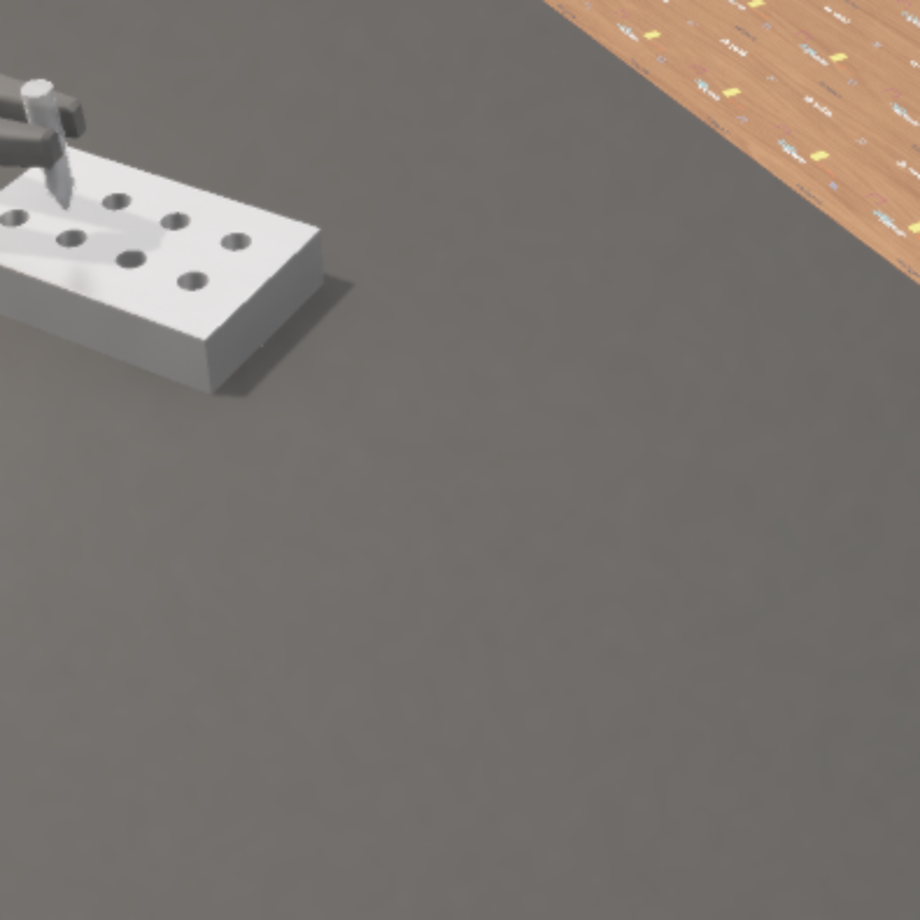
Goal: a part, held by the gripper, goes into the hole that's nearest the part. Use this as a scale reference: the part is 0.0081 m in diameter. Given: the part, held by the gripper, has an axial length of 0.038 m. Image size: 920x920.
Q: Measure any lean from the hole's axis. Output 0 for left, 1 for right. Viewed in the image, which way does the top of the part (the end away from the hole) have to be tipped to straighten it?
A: 1
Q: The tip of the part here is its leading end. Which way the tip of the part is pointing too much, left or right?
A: It points too much to the right.
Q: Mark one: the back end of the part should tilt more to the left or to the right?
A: right
